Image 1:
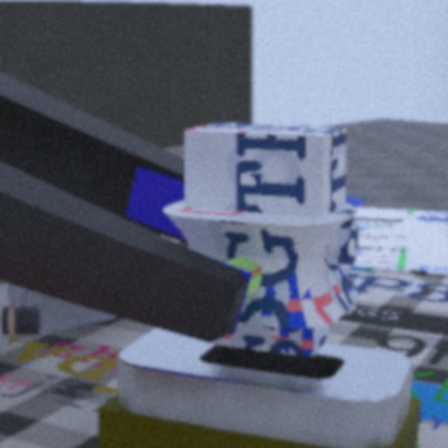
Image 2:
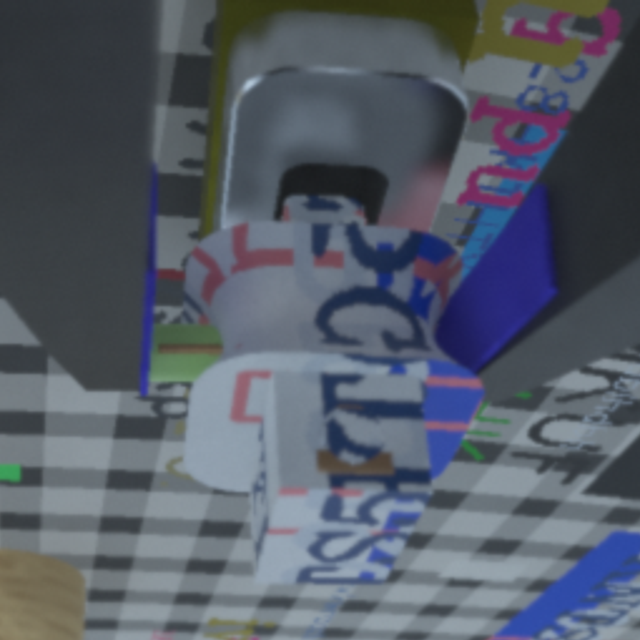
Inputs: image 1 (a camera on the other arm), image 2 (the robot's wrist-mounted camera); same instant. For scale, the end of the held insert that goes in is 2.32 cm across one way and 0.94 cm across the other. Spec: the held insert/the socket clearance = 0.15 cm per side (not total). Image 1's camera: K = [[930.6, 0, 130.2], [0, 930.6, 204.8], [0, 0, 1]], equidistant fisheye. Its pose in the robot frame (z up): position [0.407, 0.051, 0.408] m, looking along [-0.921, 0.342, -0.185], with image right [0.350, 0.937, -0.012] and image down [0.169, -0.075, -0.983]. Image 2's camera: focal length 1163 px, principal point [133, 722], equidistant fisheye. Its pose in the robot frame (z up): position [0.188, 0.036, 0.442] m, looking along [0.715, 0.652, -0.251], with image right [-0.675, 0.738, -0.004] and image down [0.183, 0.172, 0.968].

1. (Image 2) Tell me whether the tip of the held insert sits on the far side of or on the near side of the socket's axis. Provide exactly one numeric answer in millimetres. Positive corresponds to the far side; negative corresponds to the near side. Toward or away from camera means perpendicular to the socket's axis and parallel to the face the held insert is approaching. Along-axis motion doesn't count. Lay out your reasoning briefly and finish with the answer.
Image 2: tip at [311, 252], socket at [322, 233]
Image 1: tip at [264, 342], socket at [271, 360]
Let g be the gap along the axis, d the offset away from image 2's camera, and s the offset to the right in image 2
s ≈ -1.6 mm
In image 2 it looks 2.3 mm out along the axis: 0.78 g + 0.62 d = 2.3
In image 1 it looks -1.5 mm across the axis (right is positive): 0.99 d + 0.12 s = -1.5
Solving: g = 4.0 mm, d = -1.3 mm
So: -1.3

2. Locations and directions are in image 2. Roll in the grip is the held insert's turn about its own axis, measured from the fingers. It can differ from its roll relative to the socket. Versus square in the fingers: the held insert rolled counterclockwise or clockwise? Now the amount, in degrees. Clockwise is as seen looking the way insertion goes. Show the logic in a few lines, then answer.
Across its tip, its midline runs from [276, 250] to [346, 253]
Square in the fingers, that would run from [276, 250] to [346, 253]
So it's rolled about 0°
So: 0°

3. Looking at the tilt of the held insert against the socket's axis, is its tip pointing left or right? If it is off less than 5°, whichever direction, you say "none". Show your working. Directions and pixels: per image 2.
Tip at [311, 252]
30 mm back along its center line: [330, 458]
If it were straight, that would be at [328, 459]
The difference has a component of 1.6 px right
At about 8.71 px/mm, that's 1.6 / 8.71 = 0.2 mm
Its tail end leans asin(0.2 / 30) = 0° that way
So: none

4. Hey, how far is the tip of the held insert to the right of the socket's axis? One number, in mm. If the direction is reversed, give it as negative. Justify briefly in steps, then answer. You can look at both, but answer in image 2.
Tip at [311, 252], socket at [322, 233]
Gap along the axis ≈ 4.1 mm
Pushed straight in, it lands at [309, 227]
Its miss has a component of 12.8 px left
Scale that way ≈ 7.78 px/mm
Offset = 12.8 / 7.78 = 1.6 mm
So: -1.6
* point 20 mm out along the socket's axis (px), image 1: [274, 259]
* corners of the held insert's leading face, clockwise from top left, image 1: [201, 342], [219, 329], [326, 342], [313, 356]
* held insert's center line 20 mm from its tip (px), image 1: [266, 239]
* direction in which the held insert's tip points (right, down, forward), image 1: [0.02, 0.98, 0.18]
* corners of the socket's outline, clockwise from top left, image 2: [286, 164], [388, 170], [353, 292], [265, 289]
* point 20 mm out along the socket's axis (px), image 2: [334, 361]
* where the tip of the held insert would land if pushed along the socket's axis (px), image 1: [263, 362]

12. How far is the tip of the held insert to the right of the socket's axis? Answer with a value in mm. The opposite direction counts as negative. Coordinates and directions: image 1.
-1.5

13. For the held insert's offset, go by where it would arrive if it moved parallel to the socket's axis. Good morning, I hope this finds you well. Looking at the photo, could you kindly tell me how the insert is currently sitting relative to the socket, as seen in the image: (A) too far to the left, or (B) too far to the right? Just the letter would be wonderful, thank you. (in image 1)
A
